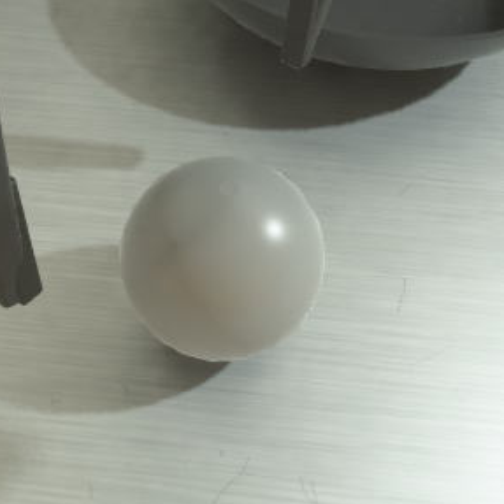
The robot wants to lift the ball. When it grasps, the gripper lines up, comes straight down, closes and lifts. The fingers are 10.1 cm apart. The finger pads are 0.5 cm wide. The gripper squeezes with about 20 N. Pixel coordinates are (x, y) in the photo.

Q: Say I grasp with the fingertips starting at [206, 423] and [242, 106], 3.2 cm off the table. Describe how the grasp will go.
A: It's held firmly, and lifts cleanly.
